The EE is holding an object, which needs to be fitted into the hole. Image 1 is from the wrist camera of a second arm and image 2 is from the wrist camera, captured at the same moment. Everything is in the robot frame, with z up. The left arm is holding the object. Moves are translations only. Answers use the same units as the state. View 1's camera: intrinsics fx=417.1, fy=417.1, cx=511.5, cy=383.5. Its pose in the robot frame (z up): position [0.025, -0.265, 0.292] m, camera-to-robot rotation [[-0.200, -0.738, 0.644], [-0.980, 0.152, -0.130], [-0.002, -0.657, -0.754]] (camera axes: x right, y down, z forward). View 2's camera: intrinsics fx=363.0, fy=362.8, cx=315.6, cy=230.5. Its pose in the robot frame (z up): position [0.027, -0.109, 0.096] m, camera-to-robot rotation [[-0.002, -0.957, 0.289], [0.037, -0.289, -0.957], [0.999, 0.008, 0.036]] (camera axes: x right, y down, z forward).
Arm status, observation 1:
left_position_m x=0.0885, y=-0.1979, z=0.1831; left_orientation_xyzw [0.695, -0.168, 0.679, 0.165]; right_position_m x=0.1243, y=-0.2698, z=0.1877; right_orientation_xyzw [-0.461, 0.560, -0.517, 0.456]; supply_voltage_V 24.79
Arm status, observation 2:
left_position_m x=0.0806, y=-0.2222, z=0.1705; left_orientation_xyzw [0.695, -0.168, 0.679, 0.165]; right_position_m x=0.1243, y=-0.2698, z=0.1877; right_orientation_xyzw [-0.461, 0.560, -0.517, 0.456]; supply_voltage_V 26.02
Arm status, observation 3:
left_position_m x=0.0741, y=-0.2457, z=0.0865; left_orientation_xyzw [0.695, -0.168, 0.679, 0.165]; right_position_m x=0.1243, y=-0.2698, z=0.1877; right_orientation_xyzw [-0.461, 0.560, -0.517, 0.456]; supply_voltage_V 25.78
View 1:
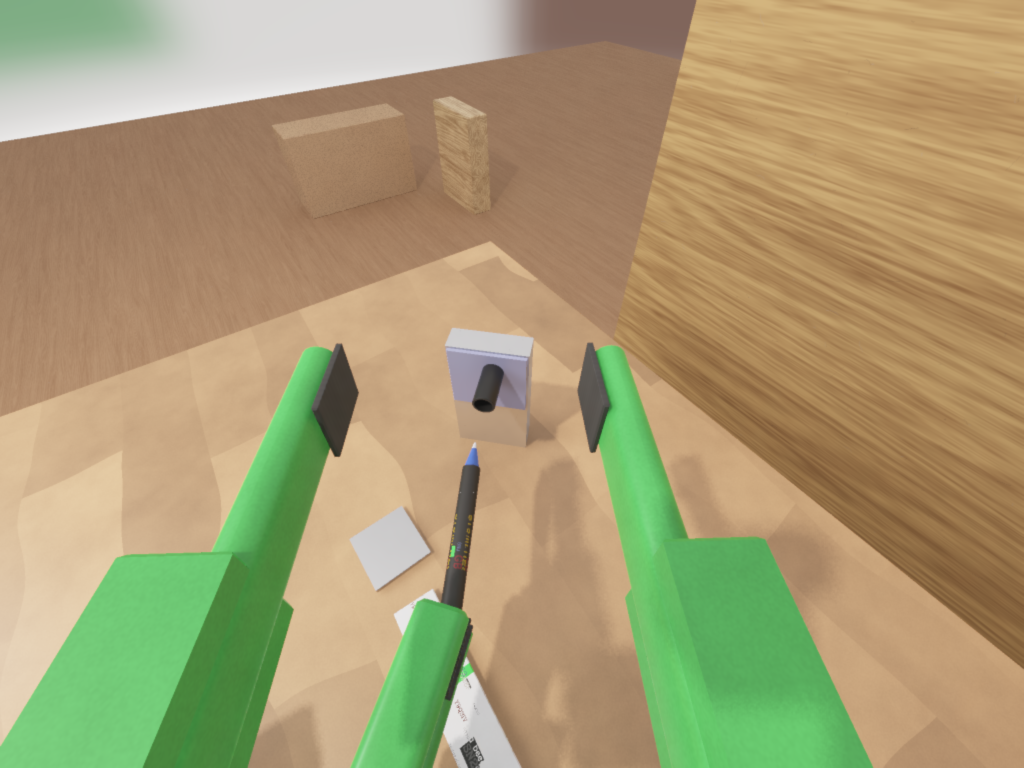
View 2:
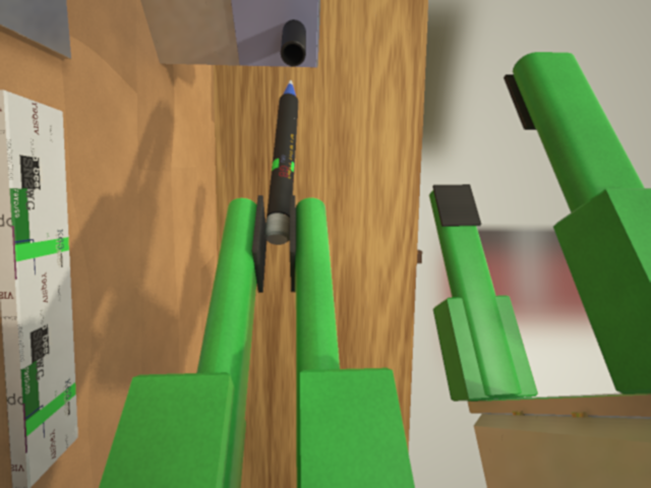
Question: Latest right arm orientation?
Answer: [-0.461, 0.560, -0.517, 0.456]
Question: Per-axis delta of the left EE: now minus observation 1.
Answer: x=-0.0144, y=-0.0478, z=-0.0966
